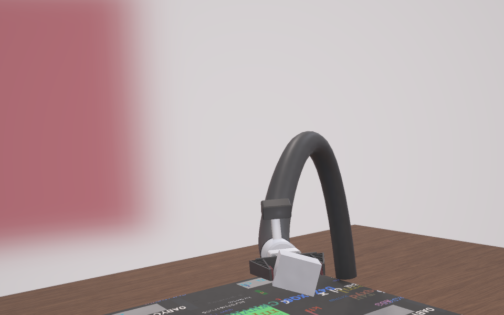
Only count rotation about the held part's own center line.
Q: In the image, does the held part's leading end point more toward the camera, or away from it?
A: Toward
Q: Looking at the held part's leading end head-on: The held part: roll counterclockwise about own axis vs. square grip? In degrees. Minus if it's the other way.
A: -20
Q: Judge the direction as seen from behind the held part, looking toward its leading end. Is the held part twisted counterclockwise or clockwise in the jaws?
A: Counterclockwise
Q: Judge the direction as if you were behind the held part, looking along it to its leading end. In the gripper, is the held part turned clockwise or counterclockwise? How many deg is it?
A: 20 deg counterclockwise
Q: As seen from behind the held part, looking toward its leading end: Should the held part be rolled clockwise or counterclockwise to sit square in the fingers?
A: Clockwise
